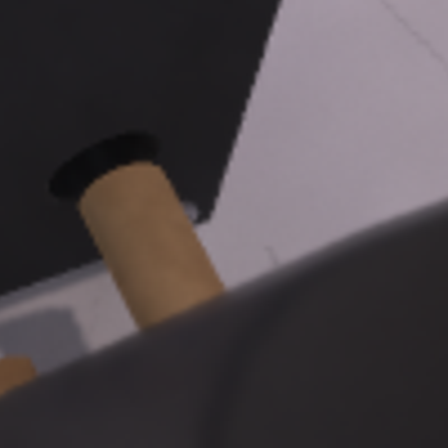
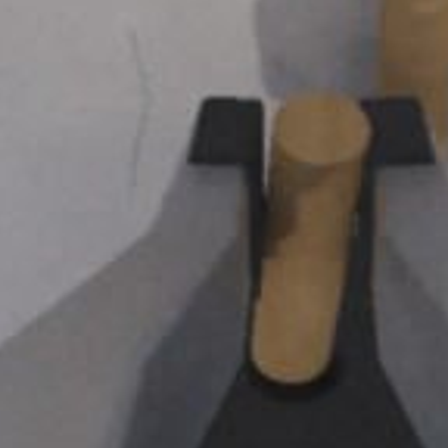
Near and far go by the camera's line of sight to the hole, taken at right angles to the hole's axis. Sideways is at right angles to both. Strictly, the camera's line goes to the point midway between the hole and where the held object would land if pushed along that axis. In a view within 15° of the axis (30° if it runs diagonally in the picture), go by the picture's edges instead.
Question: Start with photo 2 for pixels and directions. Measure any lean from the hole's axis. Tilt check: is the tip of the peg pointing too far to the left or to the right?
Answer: left

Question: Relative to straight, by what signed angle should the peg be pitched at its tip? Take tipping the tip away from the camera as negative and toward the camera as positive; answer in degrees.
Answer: +6.4°

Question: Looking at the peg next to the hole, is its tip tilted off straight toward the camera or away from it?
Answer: Its tip is tilted off away from the camera.

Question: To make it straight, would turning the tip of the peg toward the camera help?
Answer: Yes
